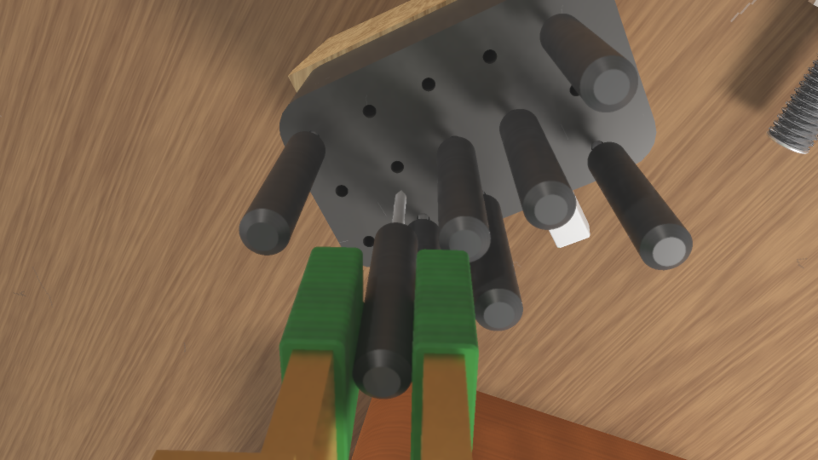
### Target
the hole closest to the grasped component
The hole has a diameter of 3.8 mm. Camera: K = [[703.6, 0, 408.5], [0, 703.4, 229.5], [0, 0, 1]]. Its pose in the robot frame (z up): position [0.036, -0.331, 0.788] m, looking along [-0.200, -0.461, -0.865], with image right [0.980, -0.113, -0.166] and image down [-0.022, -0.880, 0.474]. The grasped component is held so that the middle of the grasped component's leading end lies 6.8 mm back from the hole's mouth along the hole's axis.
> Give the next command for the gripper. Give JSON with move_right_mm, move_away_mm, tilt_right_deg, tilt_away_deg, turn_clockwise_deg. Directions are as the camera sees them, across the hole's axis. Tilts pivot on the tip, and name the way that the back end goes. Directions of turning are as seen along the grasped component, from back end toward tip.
{"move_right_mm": -1.9, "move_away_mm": -4.4, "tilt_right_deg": 0, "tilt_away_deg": 0, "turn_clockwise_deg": 0}

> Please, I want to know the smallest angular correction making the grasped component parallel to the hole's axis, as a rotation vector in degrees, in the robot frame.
[0, 0, 0]

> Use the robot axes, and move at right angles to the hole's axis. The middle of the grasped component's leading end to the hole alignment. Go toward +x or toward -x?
-x

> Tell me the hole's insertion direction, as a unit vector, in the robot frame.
[-0.14, -0.05, -0.99]
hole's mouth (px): (397, 167)
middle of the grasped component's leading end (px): (401, 191)
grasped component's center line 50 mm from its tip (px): (392, 278)
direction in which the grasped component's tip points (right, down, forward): [0.03, -0.42, 0.91]
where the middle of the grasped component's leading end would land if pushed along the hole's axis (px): (402, 182)
